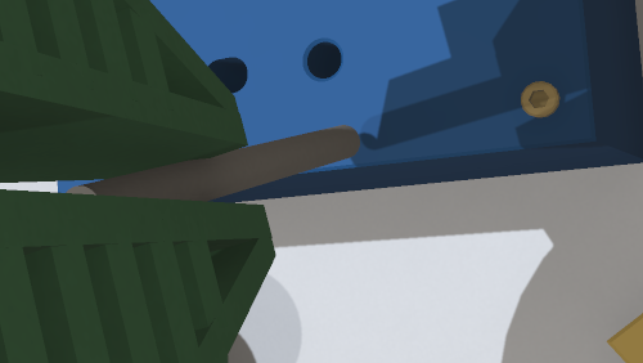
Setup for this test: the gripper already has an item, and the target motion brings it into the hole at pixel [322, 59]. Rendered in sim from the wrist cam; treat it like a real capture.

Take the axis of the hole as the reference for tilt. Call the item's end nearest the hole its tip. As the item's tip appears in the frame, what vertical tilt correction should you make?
Tip tilted down

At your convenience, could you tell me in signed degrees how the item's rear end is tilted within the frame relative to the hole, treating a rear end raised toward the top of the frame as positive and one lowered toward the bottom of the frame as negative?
-9.2°

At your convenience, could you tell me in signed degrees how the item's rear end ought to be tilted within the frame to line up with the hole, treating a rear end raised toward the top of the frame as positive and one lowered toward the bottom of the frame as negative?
+9.2°

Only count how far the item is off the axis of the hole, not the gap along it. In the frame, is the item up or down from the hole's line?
It's down from the line in the frame.

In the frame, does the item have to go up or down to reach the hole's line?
It has to go up in the frame.

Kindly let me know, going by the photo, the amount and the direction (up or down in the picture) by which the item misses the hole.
Down, 9 mm

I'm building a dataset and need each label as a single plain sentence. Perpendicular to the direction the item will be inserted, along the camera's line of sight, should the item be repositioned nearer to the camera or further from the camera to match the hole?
It should be repositioned further from the camera.
